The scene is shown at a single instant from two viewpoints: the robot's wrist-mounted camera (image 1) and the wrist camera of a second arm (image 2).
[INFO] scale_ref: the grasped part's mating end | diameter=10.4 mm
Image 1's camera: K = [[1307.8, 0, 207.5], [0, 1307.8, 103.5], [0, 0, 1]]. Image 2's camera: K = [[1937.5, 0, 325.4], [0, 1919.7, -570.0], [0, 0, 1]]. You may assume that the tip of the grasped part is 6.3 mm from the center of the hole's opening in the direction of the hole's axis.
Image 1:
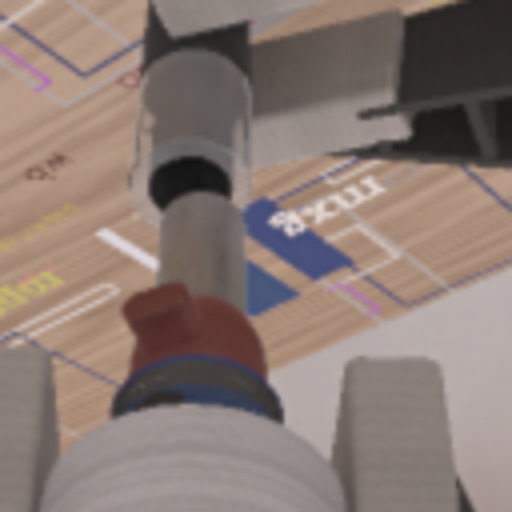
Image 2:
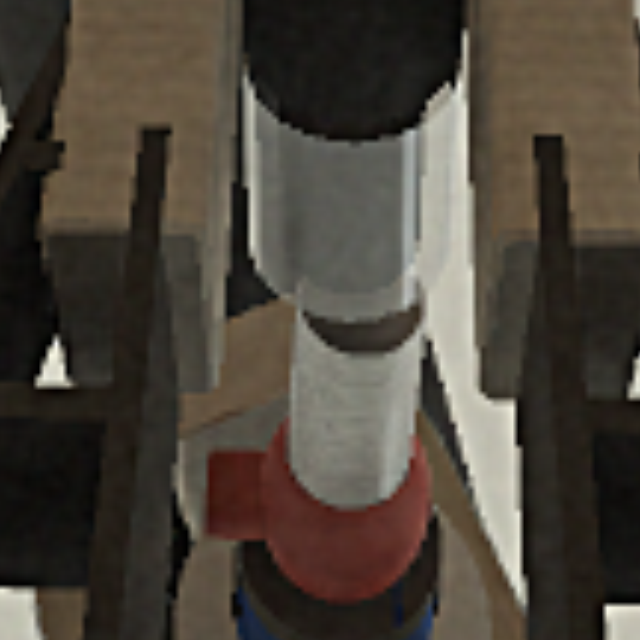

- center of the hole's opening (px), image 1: [190, 189]
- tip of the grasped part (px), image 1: [202, 224]
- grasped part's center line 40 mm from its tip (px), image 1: [195, 478]
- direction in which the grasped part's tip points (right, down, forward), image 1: [0.02, -0.53, 0.85]
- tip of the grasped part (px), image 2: [362, 299]
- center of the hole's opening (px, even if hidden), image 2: [350, 233]
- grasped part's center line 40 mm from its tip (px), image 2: [335, 588]
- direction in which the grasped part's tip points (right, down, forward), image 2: [0.05, -0.87, -0.49]
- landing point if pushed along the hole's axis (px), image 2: [363, 249]
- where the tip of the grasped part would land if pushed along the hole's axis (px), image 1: [203, 192]
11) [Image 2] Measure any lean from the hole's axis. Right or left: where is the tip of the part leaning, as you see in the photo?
right
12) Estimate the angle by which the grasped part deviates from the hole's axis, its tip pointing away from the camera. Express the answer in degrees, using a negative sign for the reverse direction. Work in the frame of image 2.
1
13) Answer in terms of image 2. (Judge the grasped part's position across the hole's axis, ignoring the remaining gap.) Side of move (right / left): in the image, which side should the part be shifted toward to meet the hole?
Left
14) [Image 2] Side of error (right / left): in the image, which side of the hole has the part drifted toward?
Right
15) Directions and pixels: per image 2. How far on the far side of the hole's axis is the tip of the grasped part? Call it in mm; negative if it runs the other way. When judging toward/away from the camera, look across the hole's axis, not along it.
-1
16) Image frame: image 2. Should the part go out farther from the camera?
Yes
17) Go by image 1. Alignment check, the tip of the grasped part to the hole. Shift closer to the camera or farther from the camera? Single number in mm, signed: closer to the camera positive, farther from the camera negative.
0
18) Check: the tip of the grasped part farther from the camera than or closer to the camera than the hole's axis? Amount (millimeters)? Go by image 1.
0 mm
